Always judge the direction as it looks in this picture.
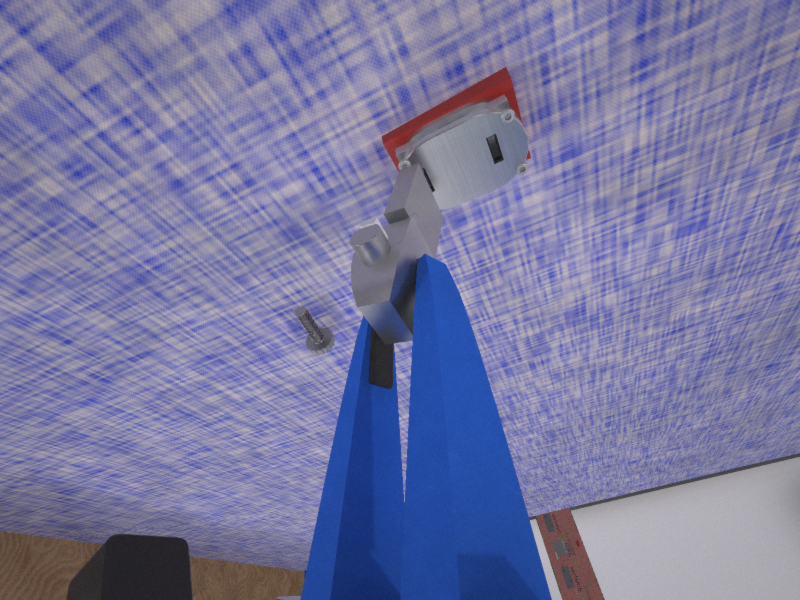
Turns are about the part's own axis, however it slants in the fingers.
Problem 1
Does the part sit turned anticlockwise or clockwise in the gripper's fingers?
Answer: clockwise
